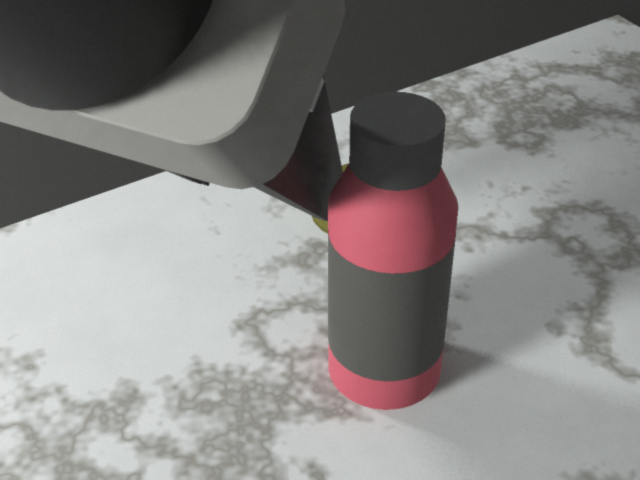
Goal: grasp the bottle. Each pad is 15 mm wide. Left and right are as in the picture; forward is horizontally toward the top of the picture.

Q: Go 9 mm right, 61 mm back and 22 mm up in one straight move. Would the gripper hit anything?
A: Yes
